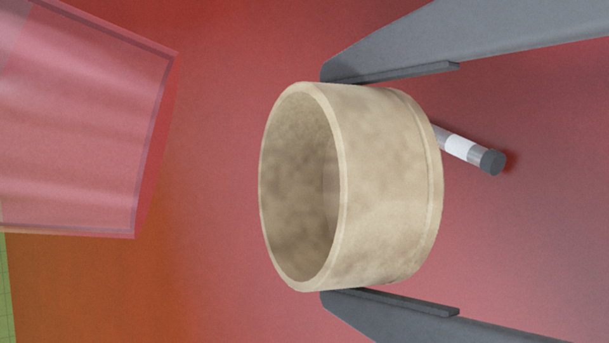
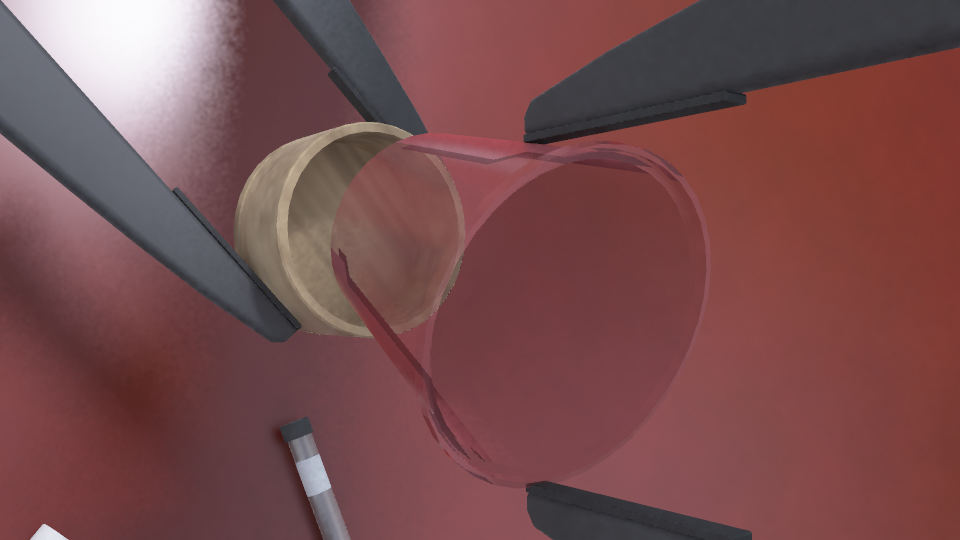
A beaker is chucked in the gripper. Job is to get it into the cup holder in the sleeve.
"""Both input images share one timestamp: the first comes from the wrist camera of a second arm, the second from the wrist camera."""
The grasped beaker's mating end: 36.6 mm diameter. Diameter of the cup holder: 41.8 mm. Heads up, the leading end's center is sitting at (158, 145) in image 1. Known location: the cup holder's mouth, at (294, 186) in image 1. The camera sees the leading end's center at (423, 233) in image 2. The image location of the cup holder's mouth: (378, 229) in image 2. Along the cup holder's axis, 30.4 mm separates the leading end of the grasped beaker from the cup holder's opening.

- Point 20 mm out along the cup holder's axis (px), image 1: (206, 187)
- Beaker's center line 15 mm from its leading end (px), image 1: (79, 127)
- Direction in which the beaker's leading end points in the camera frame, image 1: [0.96, 0.23, 0.16]
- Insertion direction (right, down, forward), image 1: [0.90, 0.00, 0.43]
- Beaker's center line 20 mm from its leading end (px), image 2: (485, 269)
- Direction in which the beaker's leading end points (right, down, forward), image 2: [-0.56, -0.33, 0.76]
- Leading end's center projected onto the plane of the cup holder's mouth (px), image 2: (342, 241)
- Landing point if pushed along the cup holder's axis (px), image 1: (301, 148)
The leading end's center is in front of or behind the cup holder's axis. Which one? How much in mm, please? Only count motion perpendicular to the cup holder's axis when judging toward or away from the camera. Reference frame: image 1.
3.4 mm in front
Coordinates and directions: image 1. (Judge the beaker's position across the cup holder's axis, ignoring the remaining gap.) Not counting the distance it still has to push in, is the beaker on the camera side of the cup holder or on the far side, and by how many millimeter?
On the camera side, 3.4 mm.
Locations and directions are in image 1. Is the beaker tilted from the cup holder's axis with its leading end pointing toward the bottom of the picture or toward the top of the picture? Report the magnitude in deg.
12.9° down
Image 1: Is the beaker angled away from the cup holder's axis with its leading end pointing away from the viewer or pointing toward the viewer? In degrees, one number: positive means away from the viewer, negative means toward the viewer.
-15.7
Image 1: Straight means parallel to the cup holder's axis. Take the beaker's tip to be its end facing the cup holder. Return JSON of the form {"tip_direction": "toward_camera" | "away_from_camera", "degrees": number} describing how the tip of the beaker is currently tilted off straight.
{"tip_direction": "toward_camera", "degrees": 15.7}
